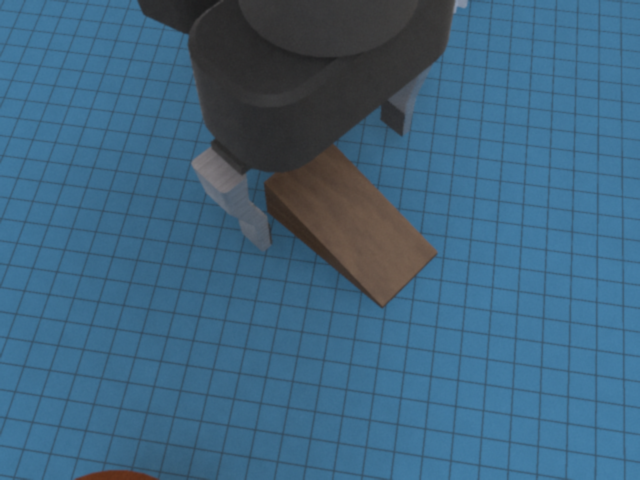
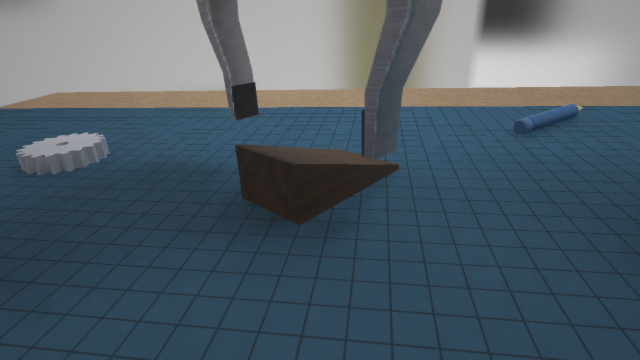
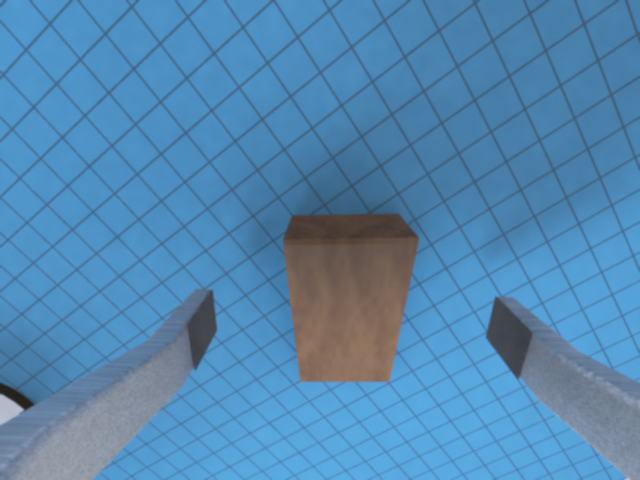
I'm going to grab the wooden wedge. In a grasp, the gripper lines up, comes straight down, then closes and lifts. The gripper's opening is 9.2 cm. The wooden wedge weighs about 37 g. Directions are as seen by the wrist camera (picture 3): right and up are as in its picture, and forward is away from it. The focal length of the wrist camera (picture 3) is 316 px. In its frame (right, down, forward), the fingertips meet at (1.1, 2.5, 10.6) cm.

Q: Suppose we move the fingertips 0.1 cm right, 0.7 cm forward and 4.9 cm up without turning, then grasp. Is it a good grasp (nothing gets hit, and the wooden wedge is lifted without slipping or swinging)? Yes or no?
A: No
